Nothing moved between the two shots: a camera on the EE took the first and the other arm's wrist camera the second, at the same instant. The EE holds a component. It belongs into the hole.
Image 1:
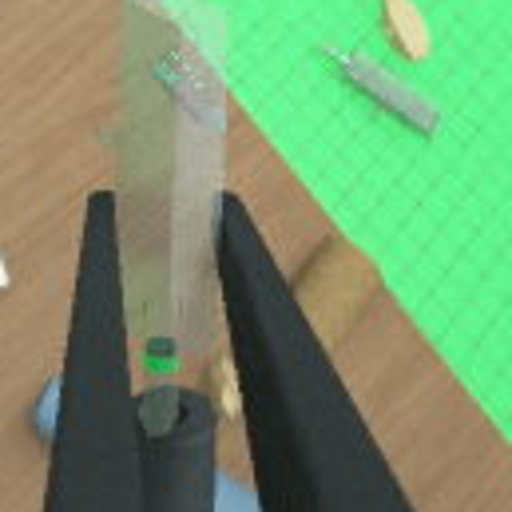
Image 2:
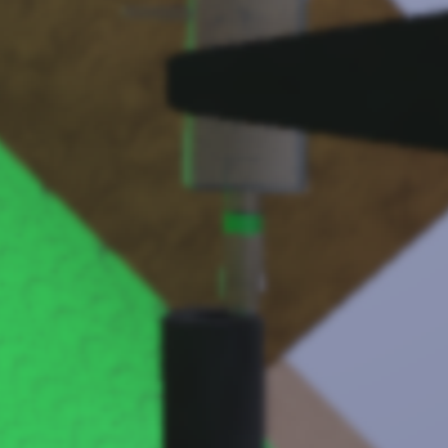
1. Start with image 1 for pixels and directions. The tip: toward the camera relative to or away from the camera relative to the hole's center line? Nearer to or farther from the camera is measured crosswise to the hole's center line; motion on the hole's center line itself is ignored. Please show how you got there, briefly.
Image 1: tip at [158, 430], hole at [171, 411]
Image 2: tip at [241, 314], hole at [211, 314]
Let g be the gap along the axis, d the offset away from image 1's camera, and s the offset to the right in image 1
s ≈ -1.5 mm
In image 1 it looks -1.9 mm out along the axis: 0.84 g + 0.55 d = -1.9
In image 2 it looks 3.0 mm across the axis (right is positive): -0.87 d + 0.5 s = 3.0
Solving: g = 0.6 mm, d = -4.3 mm
Answer: toward

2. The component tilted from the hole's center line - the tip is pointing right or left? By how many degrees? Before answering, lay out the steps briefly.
Tip at [158, 430]
30 mm back along its center line: [167, 175]
If it were straight, that would be at [165, 170]
The difference has a component of 2.4 px right
At about 8.9 px/mm, that's 2.4 / 8.9 = 0.3 mm
Its rear end leans asin(0.3 / 30) = 1° that way, so its tip points left
Answer: left, 1°

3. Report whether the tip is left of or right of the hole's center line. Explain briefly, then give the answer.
Tip at [158, 430], hole at [171, 411]
Gap along the axis ≈ 0.6 mm
Pushed straight in, it lands at [157, 435]
Its miss has a component of 12.8 px left
Scale that way ≈ 8.67 px/mm
Offset = 12.8 / 8.67 = 1.5 mm
Answer: left

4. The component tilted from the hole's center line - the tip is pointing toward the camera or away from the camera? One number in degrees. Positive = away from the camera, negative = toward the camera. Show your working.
If it were straight, the component would be seen about 56° from end-on
It's seen about 54° from end-on
Its rear end leans 56 - 54 = 2° toward the camera, so its tip points away from the camera
Answer: 2
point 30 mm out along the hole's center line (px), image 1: [178, 158]
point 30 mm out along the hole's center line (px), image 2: [205, 21]
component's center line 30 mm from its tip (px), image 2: [246, 14]
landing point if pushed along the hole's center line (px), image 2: [241, 320]

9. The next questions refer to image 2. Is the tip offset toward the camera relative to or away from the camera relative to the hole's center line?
toward

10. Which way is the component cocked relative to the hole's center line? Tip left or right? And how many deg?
left, 3°
